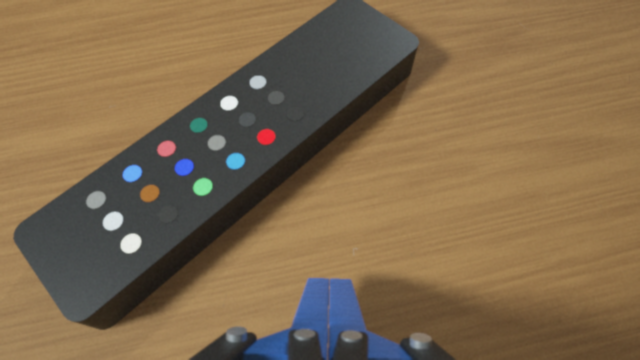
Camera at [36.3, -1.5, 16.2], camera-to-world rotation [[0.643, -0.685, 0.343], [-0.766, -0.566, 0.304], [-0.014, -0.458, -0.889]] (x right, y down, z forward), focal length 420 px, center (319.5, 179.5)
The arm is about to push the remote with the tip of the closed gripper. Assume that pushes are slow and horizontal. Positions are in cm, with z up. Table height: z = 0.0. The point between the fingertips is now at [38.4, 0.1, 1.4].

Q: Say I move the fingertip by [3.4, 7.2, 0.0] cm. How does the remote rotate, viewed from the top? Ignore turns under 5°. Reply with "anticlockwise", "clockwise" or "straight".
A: straight

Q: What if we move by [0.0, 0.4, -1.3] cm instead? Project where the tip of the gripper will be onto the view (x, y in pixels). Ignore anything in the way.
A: [319, 308]
